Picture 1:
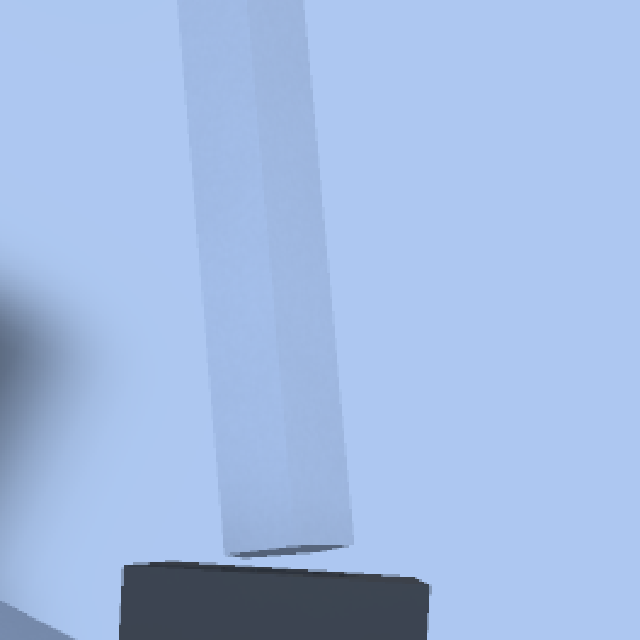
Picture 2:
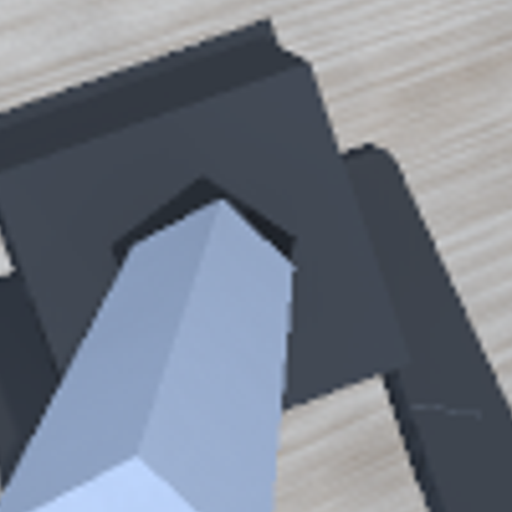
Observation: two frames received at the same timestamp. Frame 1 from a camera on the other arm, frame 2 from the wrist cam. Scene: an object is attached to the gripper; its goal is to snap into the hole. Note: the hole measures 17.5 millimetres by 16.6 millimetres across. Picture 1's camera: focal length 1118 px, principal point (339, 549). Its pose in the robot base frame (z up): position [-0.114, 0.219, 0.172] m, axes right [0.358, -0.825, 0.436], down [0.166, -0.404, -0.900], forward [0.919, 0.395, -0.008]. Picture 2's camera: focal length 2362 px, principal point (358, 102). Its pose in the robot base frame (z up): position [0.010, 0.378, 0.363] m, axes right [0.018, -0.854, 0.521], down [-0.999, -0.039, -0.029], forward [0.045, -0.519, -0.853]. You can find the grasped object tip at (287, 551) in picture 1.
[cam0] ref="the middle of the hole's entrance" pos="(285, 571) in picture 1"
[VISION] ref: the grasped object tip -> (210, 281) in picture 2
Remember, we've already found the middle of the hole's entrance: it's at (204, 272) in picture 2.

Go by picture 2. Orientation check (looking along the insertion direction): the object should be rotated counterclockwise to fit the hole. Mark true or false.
True
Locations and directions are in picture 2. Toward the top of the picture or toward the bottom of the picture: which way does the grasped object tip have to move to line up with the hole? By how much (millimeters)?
Up, 0.5 mm
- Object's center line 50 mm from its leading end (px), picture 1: (250, 131)
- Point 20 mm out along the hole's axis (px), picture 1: (296, 399)
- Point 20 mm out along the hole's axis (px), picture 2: (232, 313)
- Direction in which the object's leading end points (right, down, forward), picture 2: [-0.01, -0.09, 1.00]
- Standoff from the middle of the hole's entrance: 2.4 mm
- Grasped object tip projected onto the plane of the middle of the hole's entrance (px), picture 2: (207, 276)
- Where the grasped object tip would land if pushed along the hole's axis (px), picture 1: (286, 571)
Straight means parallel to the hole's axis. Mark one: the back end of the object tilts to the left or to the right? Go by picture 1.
left
